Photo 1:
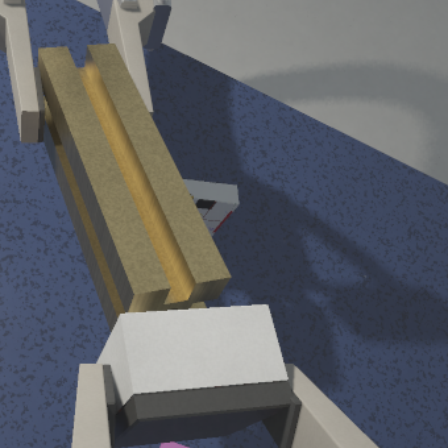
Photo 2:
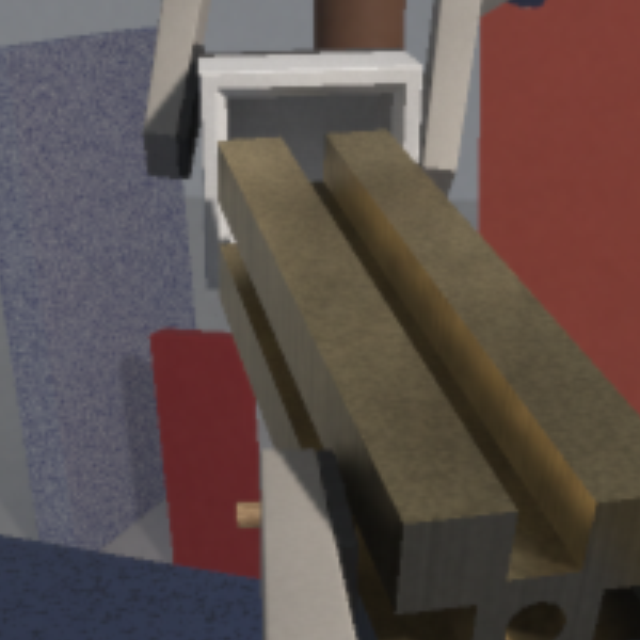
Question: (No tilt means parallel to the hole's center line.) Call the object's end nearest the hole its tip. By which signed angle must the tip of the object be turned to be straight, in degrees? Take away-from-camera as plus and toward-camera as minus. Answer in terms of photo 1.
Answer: +4°

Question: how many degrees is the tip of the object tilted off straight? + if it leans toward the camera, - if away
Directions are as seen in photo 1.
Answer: +4°

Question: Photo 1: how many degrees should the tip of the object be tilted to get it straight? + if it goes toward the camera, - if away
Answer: -4°

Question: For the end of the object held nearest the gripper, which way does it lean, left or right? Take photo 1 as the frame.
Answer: left

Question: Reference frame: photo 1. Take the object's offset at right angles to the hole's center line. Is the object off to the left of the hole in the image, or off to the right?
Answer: It's off to the right.

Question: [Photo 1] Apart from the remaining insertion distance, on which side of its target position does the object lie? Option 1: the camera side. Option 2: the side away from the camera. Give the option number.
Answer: 2

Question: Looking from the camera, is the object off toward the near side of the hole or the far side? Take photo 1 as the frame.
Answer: Far side
